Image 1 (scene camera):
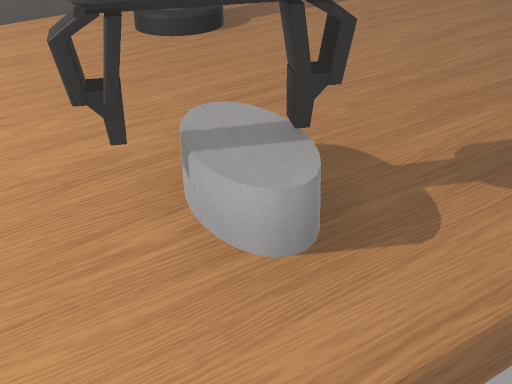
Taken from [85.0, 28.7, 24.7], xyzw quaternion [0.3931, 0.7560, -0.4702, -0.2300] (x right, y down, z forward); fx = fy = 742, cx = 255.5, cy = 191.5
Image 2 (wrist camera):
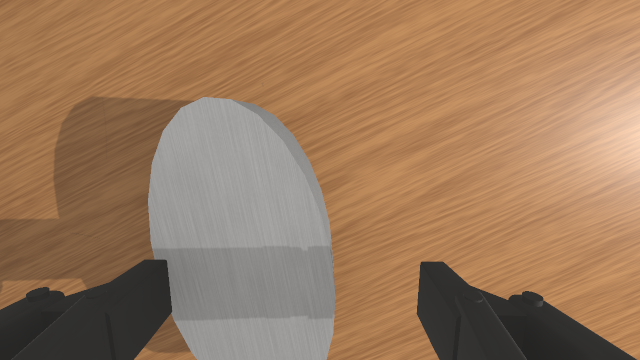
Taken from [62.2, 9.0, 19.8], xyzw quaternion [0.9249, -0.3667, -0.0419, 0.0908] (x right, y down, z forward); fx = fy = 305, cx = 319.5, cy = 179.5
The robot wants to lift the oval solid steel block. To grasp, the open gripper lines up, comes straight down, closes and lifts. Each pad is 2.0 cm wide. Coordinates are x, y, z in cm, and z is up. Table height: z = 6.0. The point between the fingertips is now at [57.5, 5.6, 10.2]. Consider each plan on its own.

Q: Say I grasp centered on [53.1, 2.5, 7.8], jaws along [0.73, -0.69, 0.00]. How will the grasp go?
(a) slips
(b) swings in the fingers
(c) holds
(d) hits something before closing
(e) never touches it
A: a

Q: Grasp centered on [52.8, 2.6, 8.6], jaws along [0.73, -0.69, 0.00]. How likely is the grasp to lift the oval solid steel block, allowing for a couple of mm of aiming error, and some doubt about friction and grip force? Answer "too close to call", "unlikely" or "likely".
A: unlikely

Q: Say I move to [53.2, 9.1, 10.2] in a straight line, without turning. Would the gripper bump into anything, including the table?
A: No

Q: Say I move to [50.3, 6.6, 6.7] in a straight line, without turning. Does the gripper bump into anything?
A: Yes.

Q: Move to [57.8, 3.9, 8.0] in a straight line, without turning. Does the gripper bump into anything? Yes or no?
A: Yes

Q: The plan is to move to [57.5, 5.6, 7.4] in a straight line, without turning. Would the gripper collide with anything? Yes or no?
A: Yes
